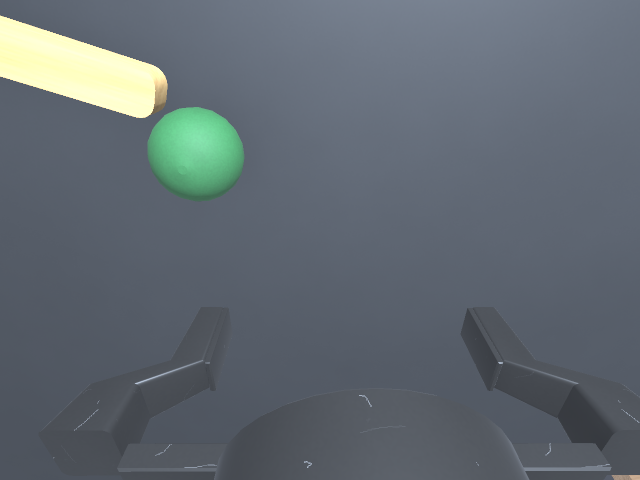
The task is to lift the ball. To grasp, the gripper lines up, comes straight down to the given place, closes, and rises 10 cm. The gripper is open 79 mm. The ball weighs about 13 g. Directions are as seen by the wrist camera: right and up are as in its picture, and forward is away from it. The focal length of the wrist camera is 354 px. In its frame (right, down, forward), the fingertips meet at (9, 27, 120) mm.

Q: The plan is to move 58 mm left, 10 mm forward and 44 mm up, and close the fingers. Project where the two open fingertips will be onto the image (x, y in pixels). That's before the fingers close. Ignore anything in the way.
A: (80, 195) and (295, 195)

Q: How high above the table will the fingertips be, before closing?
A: 31 mm

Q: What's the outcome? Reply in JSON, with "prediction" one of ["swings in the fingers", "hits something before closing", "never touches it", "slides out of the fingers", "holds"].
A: {"prediction": "slides out of the fingers"}

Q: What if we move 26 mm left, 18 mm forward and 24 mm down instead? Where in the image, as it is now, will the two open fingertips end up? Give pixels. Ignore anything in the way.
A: (175, 372) and (378, 372)

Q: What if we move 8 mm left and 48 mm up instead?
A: (207, 178) and (440, 179)
